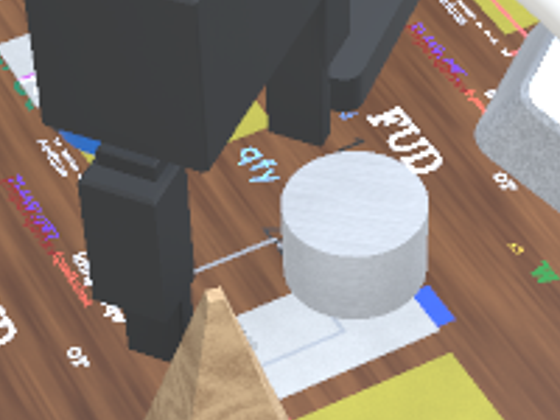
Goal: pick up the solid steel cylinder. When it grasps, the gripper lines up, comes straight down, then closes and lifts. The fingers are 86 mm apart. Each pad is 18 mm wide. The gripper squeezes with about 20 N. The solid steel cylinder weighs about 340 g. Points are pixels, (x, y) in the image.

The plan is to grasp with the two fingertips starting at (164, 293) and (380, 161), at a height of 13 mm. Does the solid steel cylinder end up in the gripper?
No
